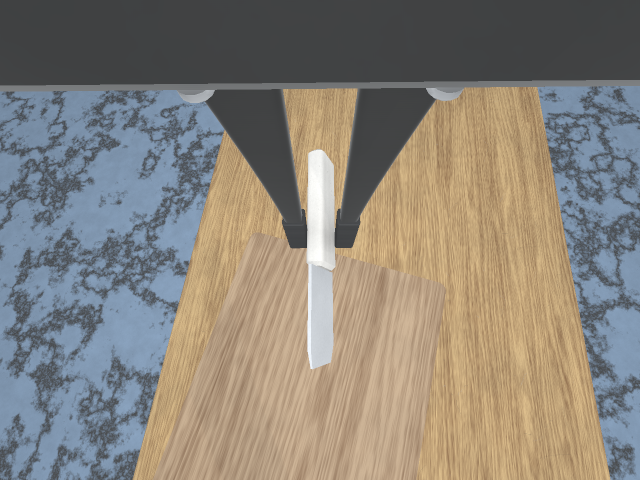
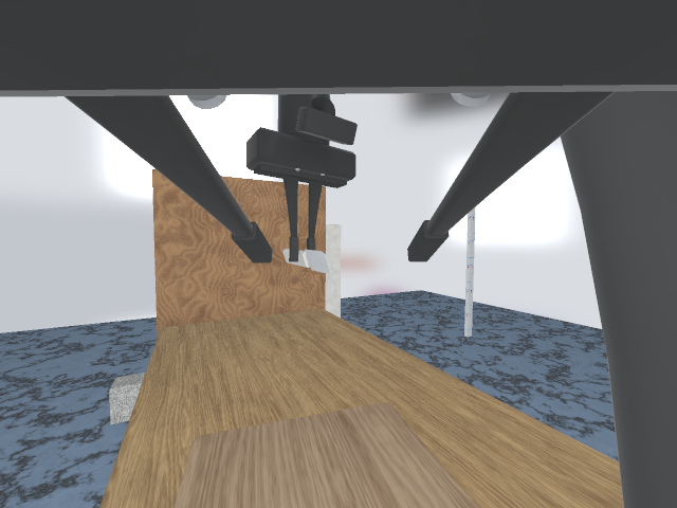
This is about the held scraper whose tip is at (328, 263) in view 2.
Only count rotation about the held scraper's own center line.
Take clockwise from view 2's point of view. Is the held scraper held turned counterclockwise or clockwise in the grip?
counterclockwise
